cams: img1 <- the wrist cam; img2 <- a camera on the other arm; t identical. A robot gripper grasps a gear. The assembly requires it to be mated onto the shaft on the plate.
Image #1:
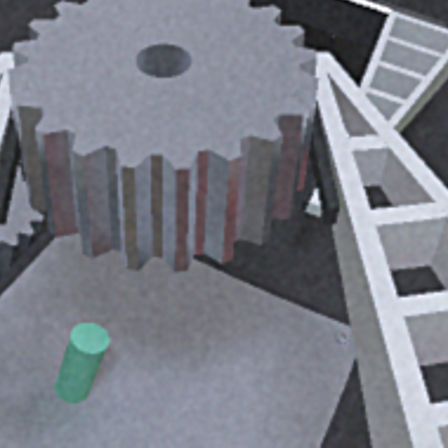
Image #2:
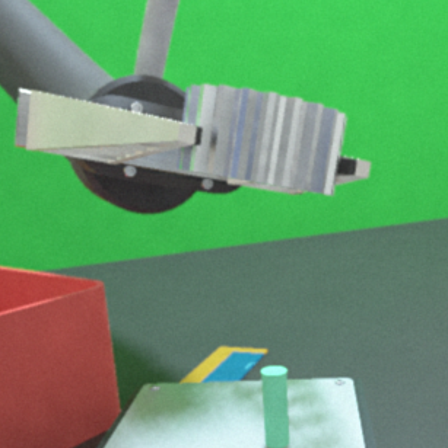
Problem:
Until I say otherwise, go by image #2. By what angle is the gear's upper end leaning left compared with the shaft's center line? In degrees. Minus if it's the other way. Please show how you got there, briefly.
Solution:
Lower end at [255, 182]
20 mm back along its center line: [266, 112]
If it were straight, that would be at [252, 111]
The difference has a component of 14.1 px right
At about 3.46 px/mm, that's 14.1 / 3.46 = 4.1 mm
Its upper end leans asin(4.1 / 20) = 12° that way, so its lower end points left
Answer: -12

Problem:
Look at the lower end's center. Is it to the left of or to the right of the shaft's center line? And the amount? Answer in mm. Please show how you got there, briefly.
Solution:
Lower end at [255, 182], shaft at [273, 370]
Gap along the axis ≈ 60.4 mm
Pushed straight on, it lands at [266, 371]
Its miss has a component of 7.8 px left
Scale that way ≈ 3.07 px/mm
Offset = 7.8 / 3.07 = 2.5 mm
Answer: 2.5 mm left

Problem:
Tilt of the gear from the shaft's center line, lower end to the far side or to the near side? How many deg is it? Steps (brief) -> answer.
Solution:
If it were straight, the gear would be seen about 86° from end-on
It's seen about 90° from end-on
Its upper end leans 90 - 86 = 4° to the far side, so its lower end points to the near side
Answer: 4° to the near side
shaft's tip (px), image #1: [90, 337]
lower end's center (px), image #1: [163, 164]
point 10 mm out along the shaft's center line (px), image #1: [97, 314]
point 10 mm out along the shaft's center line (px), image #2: [272, 341]
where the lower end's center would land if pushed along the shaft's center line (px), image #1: [100, 343]

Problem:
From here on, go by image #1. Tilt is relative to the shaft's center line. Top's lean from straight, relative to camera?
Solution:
3° toward the camera.

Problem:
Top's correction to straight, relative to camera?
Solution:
3° away from the camera.
